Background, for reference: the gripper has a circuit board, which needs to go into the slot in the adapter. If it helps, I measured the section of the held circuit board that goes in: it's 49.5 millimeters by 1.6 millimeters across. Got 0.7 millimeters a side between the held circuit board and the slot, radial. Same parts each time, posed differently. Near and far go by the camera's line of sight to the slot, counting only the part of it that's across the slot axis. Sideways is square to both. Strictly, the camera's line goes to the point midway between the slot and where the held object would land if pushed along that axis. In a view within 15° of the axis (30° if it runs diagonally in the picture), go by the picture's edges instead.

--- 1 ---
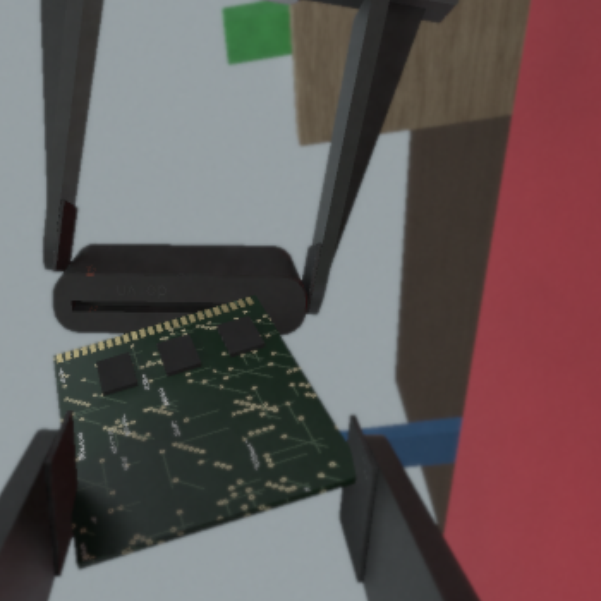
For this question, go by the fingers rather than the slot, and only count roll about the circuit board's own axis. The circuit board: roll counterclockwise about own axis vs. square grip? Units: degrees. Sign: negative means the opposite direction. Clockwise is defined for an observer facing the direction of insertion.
13
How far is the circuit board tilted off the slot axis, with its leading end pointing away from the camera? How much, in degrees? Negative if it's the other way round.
-8
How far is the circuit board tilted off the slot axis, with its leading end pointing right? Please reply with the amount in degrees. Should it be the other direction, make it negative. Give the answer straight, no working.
-15
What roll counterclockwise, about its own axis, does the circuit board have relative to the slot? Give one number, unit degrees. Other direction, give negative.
14
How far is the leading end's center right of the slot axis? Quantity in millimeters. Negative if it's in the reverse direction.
-1.2
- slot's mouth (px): [164, 307]

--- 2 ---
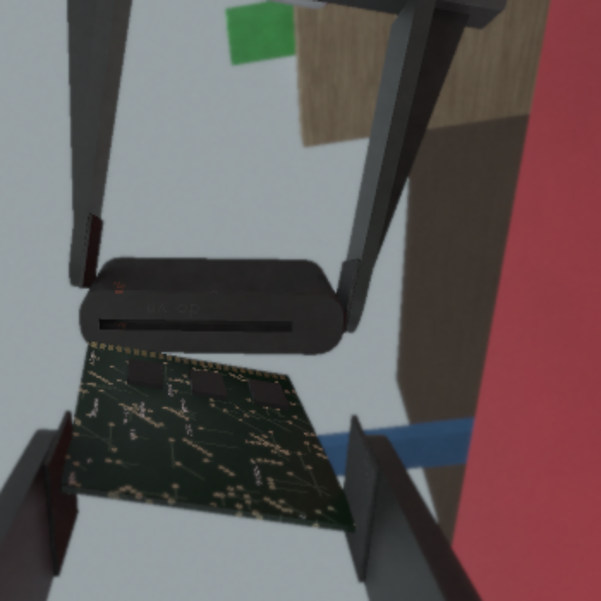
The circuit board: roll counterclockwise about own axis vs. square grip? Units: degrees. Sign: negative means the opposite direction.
-11
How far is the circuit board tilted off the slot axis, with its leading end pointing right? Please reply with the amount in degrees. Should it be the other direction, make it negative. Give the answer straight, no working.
-5
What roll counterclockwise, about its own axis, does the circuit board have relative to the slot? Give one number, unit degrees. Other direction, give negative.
-11
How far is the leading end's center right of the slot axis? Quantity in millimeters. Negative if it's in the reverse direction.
-0.9
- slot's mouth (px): [195, 325]

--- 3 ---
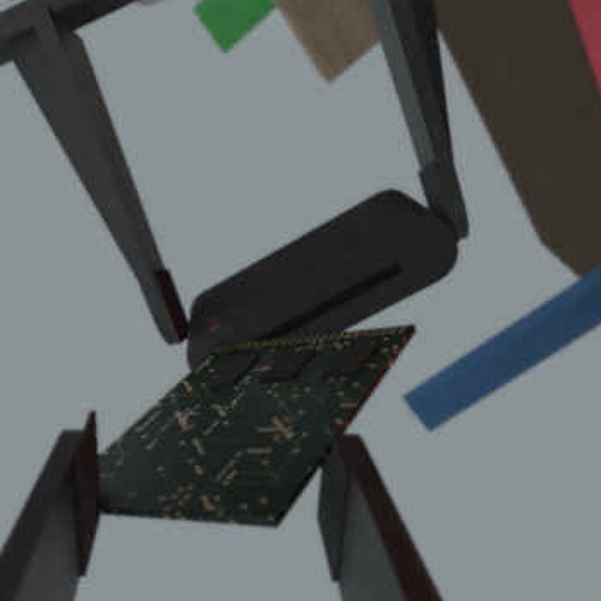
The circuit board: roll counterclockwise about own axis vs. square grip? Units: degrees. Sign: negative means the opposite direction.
23
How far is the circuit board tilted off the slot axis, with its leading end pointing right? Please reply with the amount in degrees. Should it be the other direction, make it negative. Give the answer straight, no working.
31
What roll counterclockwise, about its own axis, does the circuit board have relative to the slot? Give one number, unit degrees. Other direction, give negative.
-11
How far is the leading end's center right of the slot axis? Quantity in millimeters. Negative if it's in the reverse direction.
-0.3
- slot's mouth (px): [303, 318]

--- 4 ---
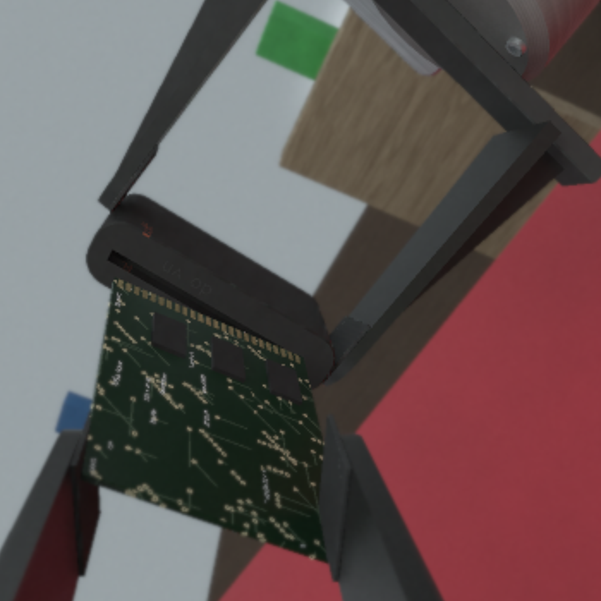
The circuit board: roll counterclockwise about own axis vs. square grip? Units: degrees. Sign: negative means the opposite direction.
-26
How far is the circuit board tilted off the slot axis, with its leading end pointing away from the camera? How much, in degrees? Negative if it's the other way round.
-10
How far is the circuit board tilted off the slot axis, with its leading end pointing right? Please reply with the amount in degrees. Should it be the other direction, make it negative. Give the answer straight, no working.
-3
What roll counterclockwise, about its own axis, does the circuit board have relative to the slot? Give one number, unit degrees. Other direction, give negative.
4
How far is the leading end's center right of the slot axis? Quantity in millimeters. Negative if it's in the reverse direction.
3.4
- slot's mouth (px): [198, 305]
